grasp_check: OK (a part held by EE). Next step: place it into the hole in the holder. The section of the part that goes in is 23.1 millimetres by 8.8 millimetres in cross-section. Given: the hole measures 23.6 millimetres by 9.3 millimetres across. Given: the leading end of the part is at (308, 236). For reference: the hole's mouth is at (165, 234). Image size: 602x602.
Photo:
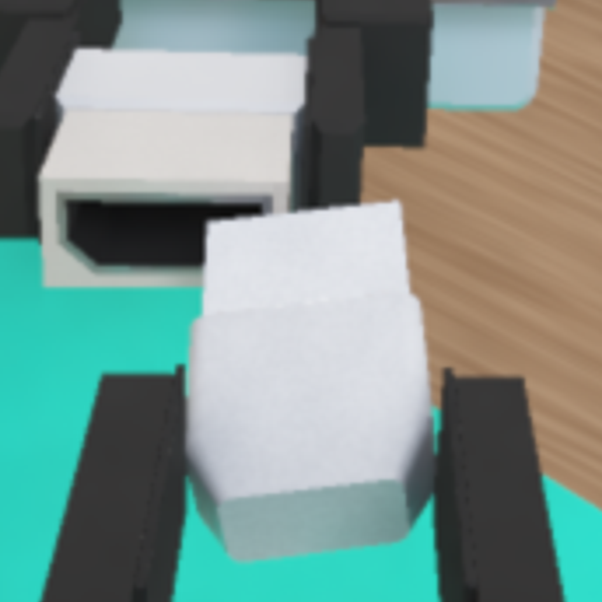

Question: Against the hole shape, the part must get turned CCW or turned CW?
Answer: CW
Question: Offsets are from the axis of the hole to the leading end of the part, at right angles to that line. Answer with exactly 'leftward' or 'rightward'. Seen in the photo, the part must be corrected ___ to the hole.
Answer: leftward
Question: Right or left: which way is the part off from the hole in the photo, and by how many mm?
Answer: Right, 17 mm
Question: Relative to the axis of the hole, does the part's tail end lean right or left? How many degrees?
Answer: right, 3°
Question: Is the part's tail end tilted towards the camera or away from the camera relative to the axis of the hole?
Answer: away
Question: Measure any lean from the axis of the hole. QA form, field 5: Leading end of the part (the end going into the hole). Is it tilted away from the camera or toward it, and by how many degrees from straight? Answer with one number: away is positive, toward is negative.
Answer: -12°
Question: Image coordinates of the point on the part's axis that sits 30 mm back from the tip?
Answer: (313, 442)
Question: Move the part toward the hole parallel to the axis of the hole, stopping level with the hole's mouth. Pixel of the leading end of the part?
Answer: (308, 231)
